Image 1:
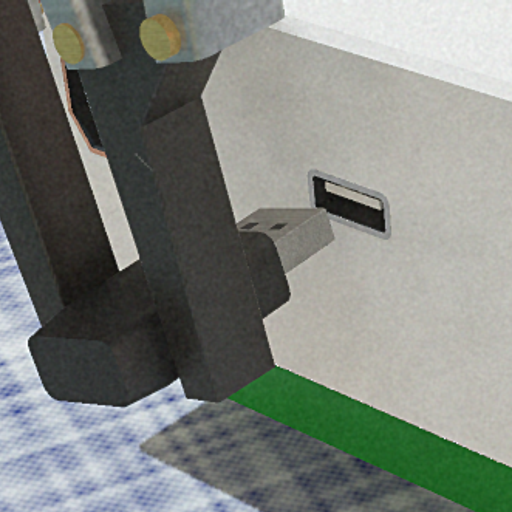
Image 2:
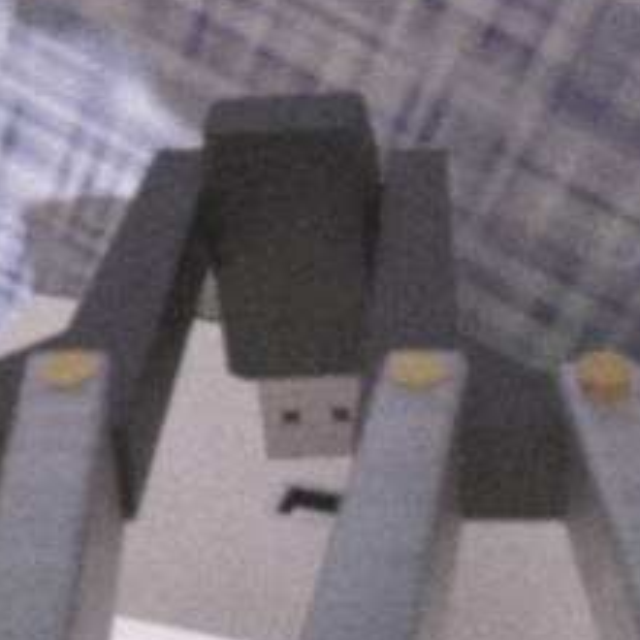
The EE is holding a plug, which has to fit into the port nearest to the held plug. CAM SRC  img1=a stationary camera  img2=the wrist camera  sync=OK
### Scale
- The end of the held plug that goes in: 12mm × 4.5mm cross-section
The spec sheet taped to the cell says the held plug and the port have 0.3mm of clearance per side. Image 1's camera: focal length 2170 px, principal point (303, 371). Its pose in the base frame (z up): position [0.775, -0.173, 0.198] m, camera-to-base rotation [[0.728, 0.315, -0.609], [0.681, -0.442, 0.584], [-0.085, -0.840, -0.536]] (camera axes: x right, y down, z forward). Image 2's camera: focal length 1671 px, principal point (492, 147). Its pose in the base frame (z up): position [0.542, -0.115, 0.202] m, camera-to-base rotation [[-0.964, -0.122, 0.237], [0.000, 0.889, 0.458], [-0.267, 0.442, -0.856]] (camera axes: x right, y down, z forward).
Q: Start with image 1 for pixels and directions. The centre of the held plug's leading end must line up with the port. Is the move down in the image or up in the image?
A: Down

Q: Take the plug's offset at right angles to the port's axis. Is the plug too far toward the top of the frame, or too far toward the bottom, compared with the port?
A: Too far toward the top

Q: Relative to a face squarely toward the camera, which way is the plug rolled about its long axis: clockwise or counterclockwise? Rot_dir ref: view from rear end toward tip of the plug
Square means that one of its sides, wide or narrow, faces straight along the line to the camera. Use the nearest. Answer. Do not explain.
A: Clockwise

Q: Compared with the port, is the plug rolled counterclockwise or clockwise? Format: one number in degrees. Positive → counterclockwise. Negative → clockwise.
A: 15

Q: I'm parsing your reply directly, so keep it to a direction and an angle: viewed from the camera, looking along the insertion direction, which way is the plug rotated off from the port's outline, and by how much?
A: counterclockwise 15°

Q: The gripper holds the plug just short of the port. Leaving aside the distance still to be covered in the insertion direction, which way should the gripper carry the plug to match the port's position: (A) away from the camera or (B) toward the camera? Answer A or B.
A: A

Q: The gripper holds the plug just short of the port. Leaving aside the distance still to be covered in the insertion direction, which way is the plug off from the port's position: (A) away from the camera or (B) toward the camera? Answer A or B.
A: B

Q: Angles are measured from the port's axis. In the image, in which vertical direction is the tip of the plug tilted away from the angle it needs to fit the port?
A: Up

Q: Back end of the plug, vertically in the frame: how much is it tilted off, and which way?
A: 3°, down

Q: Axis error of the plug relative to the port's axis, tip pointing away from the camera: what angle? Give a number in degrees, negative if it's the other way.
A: 2
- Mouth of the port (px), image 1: (349, 204)
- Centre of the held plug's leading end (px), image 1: (297, 223)
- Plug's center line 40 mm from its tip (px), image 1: (79, 370)
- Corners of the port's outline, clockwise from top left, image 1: (312, 174), (383, 199), (386, 234), (315, 208)
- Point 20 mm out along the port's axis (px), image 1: (242, 267)
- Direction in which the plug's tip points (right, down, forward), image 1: [0.64, -0.47, 0.61]
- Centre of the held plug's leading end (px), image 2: (323, 447)
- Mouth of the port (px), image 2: (334, 508)
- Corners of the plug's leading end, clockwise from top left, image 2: (271, 437), (379, 432), (377, 457), (266, 461)
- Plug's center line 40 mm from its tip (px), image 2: (284, 114)
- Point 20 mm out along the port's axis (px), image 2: (326, 361)
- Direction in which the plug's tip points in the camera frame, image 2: [0.05, 0.90, 0.43]
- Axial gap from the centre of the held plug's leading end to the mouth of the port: 10 mm
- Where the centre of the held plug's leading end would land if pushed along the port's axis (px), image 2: (327, 517)
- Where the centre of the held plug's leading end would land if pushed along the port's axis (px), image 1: (349, 192)

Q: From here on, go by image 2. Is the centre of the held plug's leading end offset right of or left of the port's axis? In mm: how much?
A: Left, 1 mm

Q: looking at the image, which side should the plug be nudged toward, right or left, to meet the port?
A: right
